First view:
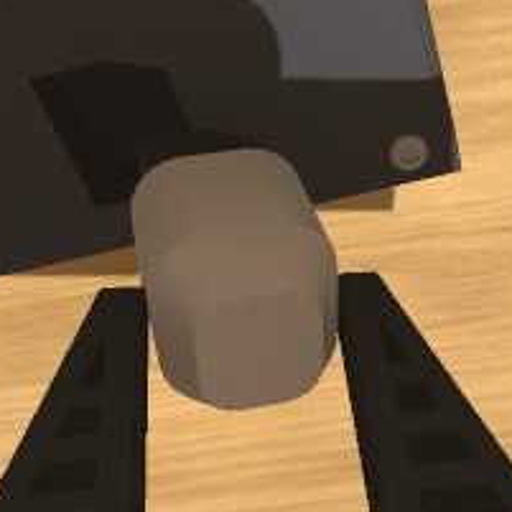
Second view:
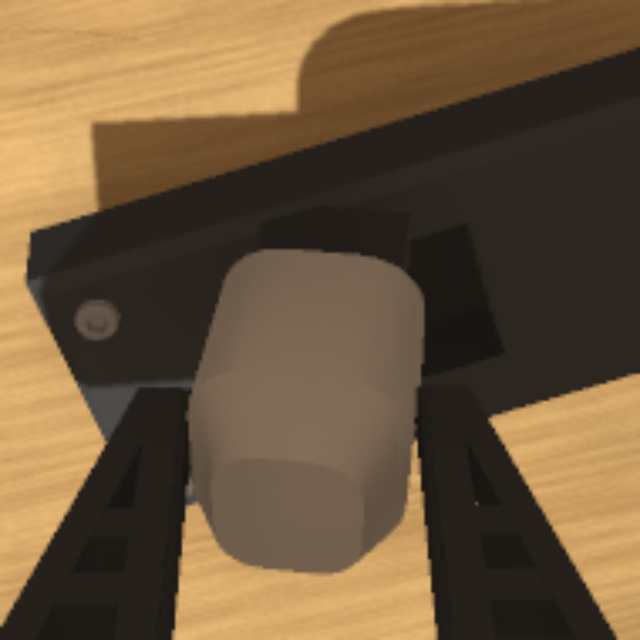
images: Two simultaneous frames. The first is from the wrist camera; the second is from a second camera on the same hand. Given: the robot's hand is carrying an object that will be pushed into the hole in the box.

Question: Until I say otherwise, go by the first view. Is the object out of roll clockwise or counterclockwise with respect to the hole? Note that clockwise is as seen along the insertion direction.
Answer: Clockwise
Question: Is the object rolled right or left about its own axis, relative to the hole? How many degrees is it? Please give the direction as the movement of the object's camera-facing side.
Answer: Right, 16°
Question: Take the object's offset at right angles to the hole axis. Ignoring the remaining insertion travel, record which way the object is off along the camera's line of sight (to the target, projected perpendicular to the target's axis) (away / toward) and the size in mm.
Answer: Away, 4.7 mm
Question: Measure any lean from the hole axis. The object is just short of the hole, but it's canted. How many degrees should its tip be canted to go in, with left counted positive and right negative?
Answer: -13°
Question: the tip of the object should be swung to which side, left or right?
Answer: right
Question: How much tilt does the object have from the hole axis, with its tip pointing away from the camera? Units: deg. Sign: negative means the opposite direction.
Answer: 8
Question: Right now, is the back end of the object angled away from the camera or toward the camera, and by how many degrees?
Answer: Toward the camera, 8 degrees
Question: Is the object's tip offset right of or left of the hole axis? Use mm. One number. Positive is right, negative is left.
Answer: 10.5
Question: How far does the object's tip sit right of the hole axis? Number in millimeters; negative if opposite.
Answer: 10.5
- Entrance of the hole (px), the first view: x=124, y=132
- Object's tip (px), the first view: x=206, y=196
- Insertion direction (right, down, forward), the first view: [-0.02, -0.69, 0.72]
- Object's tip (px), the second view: x=335, y=274
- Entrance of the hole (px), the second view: x=419, y=311
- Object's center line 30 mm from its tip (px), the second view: x=287, y=513
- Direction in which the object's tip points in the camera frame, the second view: [0.13, -0.59, 0.80]
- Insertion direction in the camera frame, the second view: [-0.12, -0.52, 0.85]
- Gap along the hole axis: 2.4 mm
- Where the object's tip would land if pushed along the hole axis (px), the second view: x=332, y=260
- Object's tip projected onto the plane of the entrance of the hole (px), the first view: x=207, y=184
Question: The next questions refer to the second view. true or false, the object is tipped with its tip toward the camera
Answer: true
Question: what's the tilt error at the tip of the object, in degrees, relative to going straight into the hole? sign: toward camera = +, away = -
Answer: +2°
